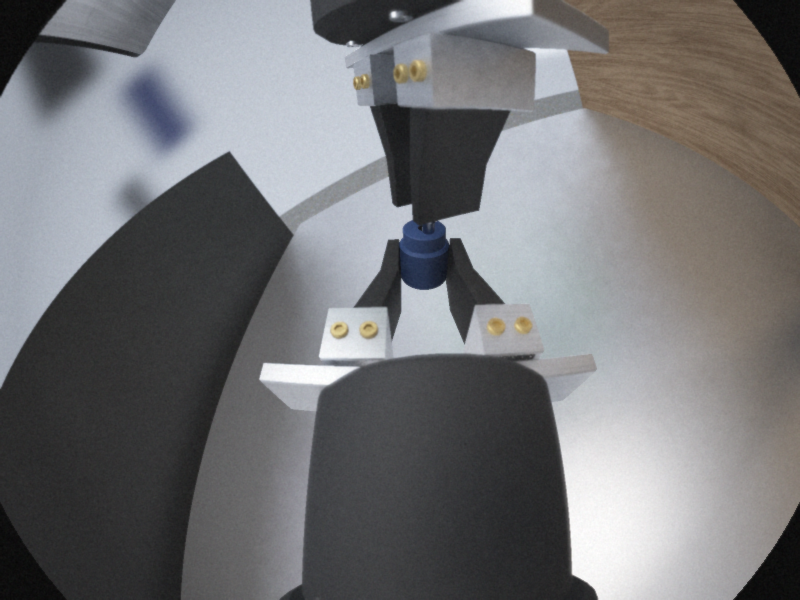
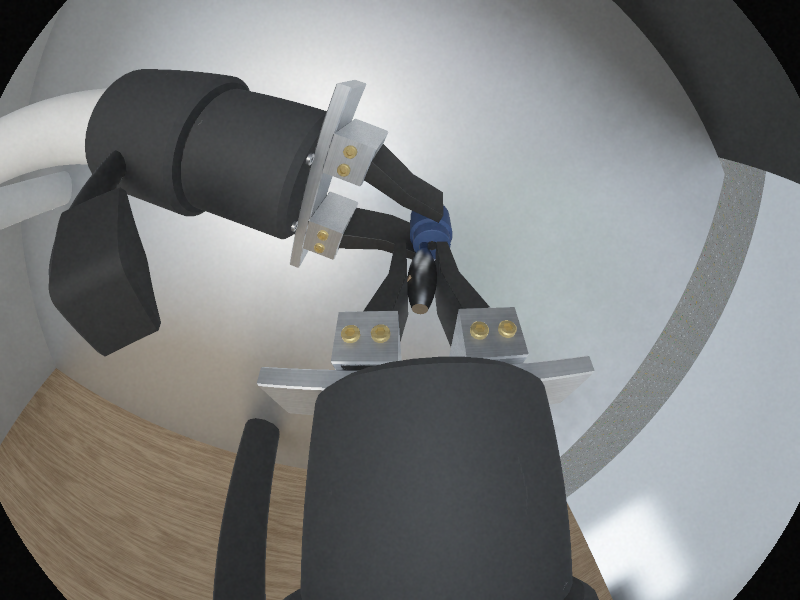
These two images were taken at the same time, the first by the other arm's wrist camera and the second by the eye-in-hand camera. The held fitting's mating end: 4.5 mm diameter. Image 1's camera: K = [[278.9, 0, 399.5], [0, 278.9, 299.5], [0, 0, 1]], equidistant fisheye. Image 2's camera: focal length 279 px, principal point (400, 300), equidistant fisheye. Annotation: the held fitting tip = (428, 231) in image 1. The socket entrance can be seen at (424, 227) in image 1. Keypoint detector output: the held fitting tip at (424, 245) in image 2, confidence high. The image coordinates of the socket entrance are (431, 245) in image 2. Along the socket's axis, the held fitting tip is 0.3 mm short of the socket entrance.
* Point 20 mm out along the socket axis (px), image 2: (433, 278)
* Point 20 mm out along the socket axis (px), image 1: (424, 178)
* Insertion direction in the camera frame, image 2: [0.04, -0.76, 0.65]
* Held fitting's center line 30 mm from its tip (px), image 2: (420, 298)
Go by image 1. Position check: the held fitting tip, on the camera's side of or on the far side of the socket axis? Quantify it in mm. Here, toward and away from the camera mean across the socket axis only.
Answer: Camera's side, 3 mm
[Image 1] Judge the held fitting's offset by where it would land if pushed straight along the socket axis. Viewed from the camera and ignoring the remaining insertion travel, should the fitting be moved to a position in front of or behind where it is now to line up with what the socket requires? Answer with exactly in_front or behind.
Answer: behind
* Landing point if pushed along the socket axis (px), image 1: (428, 231)
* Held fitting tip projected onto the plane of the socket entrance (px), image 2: (424, 245)
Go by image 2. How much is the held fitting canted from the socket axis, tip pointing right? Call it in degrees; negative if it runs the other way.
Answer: 3.5
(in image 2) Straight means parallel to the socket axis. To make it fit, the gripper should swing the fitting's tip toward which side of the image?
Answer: Left
